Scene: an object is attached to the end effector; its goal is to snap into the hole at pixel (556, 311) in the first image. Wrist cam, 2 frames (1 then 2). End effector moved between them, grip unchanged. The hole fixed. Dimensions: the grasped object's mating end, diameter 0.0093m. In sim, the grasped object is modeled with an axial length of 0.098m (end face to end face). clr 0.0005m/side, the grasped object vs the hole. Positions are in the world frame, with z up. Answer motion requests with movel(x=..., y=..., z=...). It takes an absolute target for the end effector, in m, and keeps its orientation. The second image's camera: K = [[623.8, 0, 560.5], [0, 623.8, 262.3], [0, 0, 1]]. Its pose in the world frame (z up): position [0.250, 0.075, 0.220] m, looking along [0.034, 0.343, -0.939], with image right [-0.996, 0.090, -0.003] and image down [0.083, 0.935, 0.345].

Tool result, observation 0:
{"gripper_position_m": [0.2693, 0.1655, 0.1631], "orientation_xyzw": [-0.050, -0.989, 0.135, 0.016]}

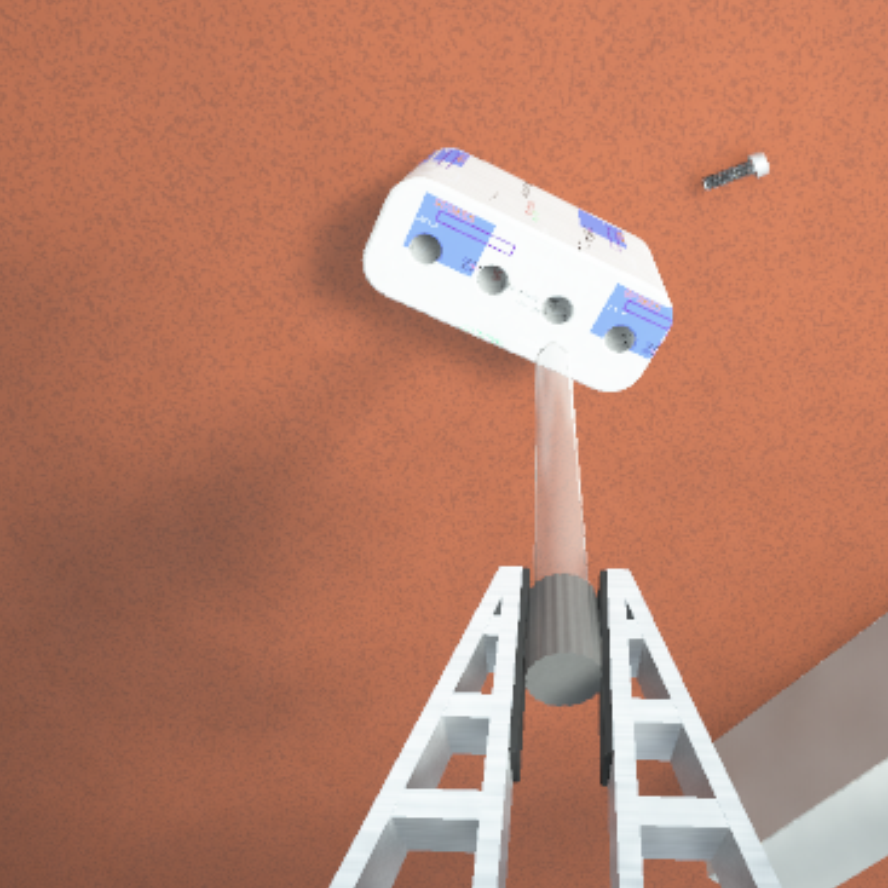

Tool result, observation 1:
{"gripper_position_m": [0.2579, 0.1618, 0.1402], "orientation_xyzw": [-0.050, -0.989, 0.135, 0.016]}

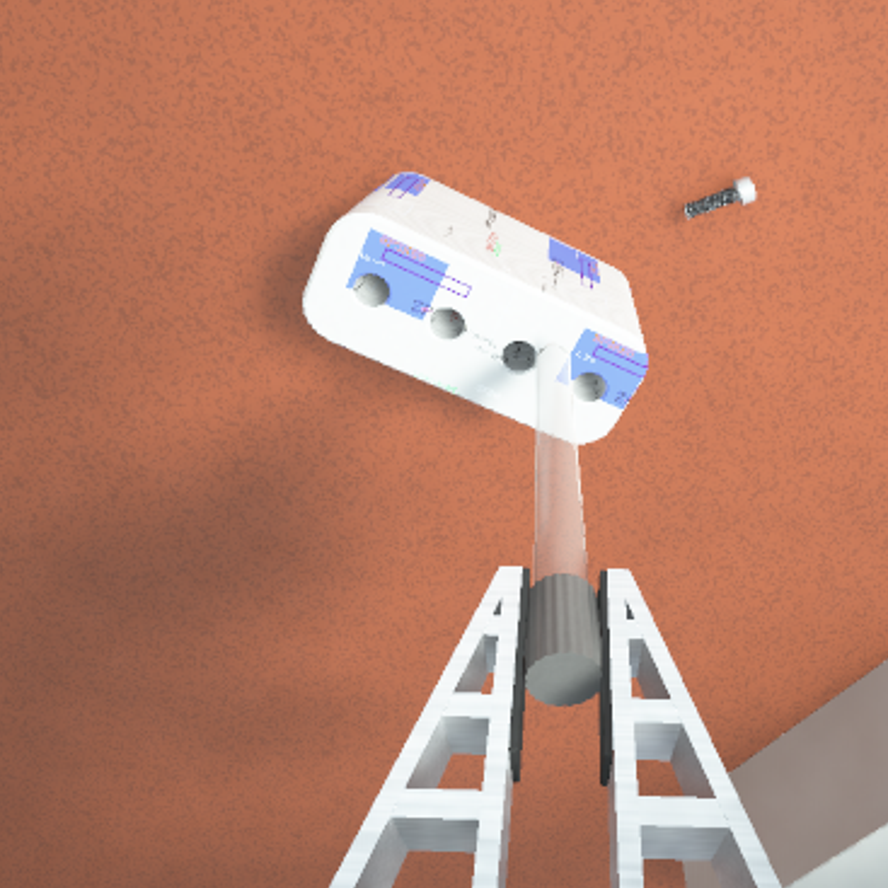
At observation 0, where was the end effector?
[0.2693, 0.1655, 0.1631]
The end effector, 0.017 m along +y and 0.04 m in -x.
movel(x=0.2179, y=0.1788, z=0.1402)
